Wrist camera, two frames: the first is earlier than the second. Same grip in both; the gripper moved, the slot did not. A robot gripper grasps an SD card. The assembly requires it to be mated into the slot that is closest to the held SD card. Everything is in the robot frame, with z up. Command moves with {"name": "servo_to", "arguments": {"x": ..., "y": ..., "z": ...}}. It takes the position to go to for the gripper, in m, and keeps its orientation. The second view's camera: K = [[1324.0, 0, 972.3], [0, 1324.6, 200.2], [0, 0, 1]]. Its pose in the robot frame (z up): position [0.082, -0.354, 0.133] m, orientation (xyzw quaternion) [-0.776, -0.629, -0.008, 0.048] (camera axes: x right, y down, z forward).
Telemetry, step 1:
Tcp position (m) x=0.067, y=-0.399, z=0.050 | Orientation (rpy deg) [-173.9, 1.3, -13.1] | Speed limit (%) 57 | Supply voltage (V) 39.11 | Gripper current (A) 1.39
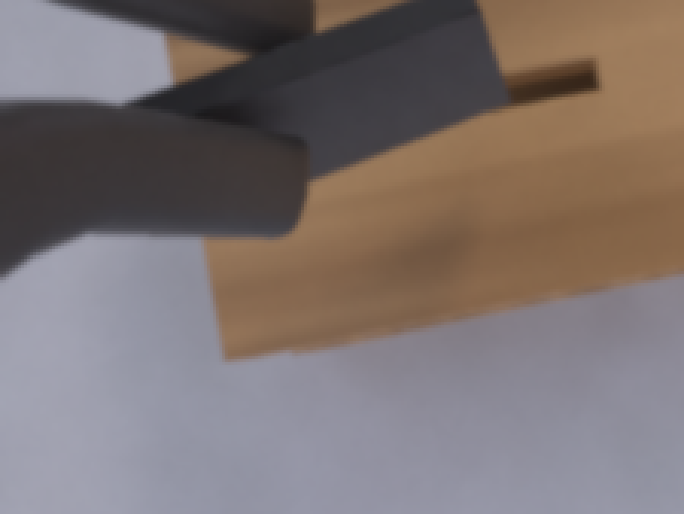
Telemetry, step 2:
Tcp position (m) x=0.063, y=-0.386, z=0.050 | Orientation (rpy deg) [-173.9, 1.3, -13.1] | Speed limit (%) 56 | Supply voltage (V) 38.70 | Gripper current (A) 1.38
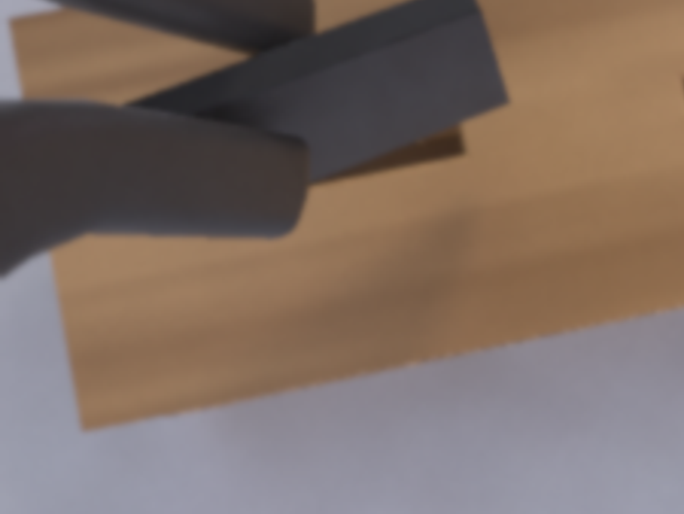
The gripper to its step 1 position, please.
{"name": "servo_to", "arguments": {"x": 0.067, "y": -0.399, "z": 0.050}}

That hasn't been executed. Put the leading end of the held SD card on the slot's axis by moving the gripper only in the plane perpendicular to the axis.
{"name": "servo_to", "arguments": {"x": 0.062, "y": -0.393, "z": 0.050}}
